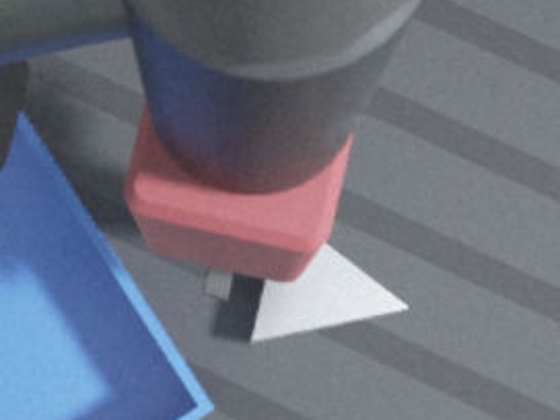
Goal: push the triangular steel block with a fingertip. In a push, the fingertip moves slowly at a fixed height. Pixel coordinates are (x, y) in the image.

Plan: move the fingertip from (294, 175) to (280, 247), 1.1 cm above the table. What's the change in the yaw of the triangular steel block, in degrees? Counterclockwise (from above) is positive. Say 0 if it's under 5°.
24
